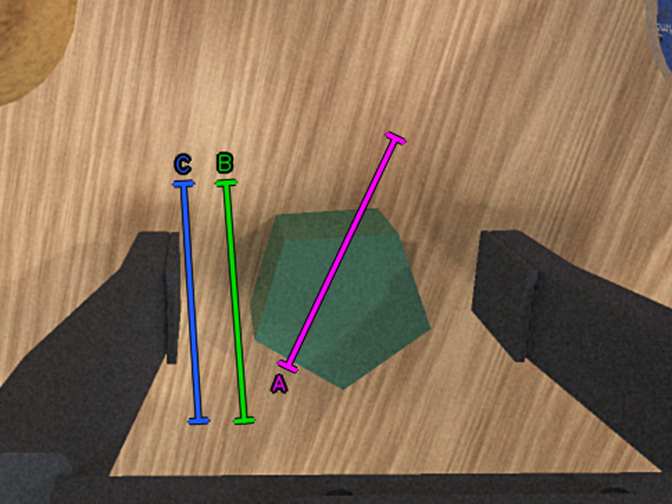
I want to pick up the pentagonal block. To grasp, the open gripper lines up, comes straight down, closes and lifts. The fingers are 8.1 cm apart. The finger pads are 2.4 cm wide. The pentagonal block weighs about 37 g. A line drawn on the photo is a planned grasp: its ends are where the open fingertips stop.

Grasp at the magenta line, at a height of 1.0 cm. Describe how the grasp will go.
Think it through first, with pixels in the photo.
Open fingertips: (287, 366) and (395, 138)
Way in: clear.
The fingers overlap it by 1.3 cm from their tips.
Width at the pads: 5.0 cm
Once gripped, the pads press on it head-on.
Weight: about 37 g
Center of mass: (334, 291), 0.2 cm horizontally from the middle of where it's gripped
The pads can hold that.
Answer: It's held firmly, and lifts cleanly.
